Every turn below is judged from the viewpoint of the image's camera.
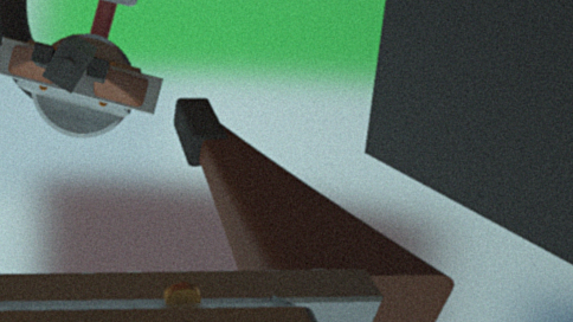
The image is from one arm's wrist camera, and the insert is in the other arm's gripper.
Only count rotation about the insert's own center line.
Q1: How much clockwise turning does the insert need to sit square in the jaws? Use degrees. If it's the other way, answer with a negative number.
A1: -17
